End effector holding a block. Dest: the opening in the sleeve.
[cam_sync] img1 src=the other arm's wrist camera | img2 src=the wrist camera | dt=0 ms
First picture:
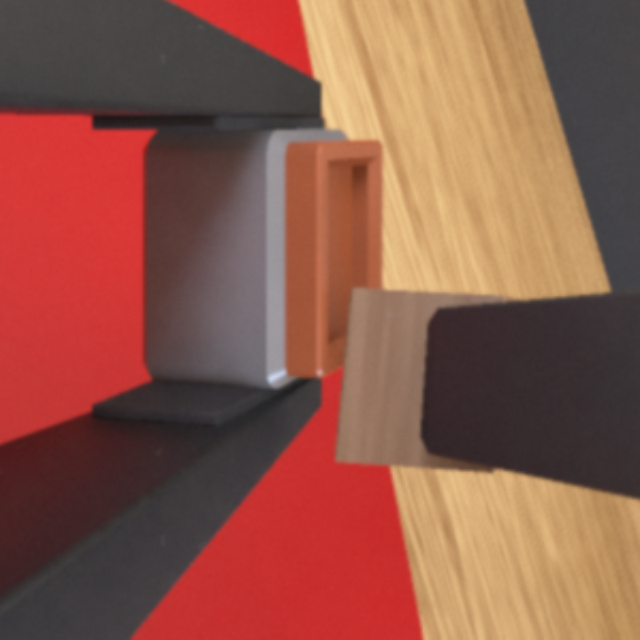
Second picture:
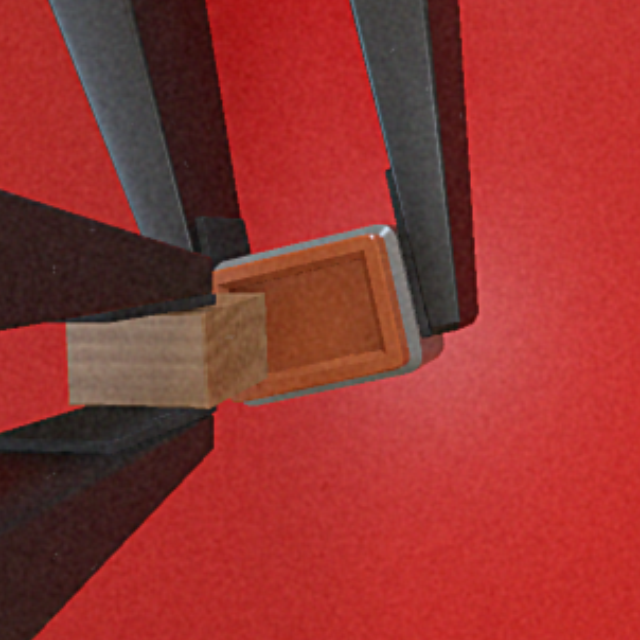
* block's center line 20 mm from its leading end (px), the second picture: [135, 360]
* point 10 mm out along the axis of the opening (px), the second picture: [275, 326]
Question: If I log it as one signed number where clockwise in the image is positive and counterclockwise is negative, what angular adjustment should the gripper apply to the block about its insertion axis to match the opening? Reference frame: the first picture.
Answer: -12°
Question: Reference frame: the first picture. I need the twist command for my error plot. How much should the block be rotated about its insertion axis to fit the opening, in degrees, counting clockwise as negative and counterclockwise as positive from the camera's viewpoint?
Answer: 12°
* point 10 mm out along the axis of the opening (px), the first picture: [427, 252]
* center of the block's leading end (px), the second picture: [204, 334]
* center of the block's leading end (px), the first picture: [358, 371]
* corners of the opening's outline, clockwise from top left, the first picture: [331, 168], [375, 164], [375, 324], [331, 347]
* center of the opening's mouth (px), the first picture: [354, 250]
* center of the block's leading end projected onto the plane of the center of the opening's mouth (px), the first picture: [351, 370]
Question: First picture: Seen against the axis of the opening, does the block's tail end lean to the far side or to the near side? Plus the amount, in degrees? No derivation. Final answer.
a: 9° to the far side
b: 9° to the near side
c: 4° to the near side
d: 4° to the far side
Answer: d
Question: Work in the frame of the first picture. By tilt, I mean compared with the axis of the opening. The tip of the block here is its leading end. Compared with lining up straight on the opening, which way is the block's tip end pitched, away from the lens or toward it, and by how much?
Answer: Toward the lens, 4°
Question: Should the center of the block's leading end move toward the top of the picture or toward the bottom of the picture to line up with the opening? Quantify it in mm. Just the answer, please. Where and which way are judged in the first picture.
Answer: up, 15.5 mm
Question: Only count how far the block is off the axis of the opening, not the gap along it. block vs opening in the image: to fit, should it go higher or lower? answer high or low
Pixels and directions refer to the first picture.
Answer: high
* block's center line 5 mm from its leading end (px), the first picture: [395, 373]
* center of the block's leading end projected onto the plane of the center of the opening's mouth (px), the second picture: [207, 334]
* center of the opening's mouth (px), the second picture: [300, 319]
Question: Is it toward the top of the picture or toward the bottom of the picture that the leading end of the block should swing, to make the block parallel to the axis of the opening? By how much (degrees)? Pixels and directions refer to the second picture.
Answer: down, 3°
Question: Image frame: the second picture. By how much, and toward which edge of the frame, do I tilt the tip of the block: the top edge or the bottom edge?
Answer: 3° toward the bottom edge
